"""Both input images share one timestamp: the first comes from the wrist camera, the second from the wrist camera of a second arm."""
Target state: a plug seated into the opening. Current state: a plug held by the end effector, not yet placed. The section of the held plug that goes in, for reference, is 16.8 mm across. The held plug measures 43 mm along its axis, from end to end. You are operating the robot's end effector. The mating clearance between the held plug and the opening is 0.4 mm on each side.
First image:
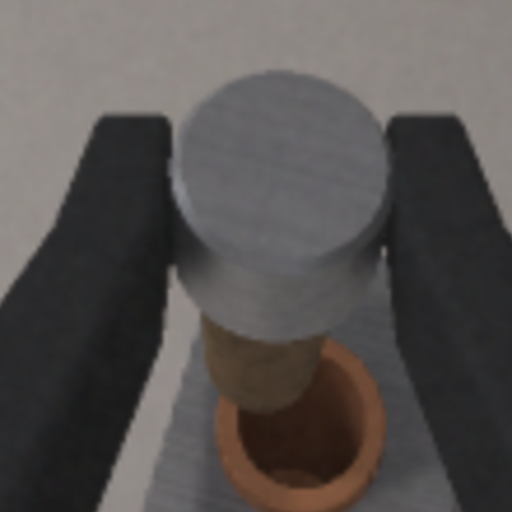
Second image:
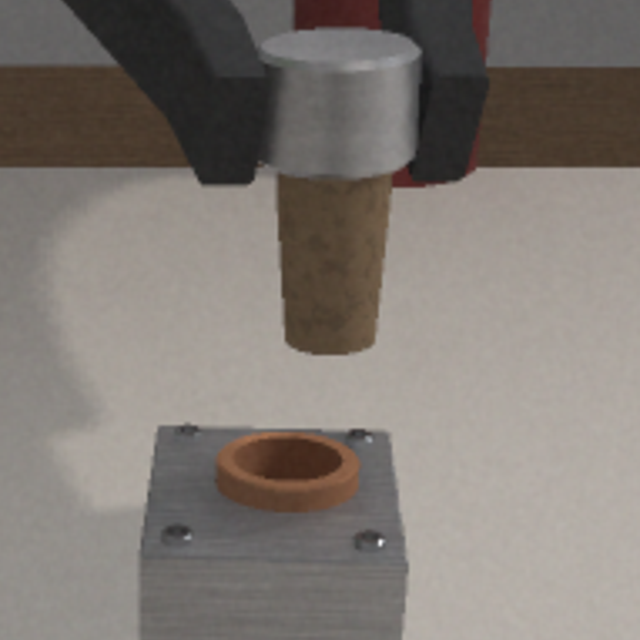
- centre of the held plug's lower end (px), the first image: (260, 353)
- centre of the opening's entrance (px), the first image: (301, 417)
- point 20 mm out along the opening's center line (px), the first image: (308, 349)
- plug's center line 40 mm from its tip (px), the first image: (282, 175)
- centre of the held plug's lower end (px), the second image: (330, 339)
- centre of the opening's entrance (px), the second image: (287, 458)
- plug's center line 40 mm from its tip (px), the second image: (337, 66)
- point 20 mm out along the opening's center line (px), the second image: (293, 337)
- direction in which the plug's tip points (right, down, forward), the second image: [0.02, 0.83, 0.56]
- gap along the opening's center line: 19.2 mm
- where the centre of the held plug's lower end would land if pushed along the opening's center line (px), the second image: (323, 455)
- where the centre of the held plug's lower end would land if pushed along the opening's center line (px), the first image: (257, 418)
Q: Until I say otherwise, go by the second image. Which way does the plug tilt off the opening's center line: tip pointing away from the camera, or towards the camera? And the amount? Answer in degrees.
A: away, 1°
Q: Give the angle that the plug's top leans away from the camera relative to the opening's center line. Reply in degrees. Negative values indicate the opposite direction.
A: -1
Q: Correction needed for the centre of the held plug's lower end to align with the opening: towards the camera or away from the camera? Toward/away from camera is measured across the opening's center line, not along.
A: towards
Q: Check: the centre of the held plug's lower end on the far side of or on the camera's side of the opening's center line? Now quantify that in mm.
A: far side, 1.9 mm
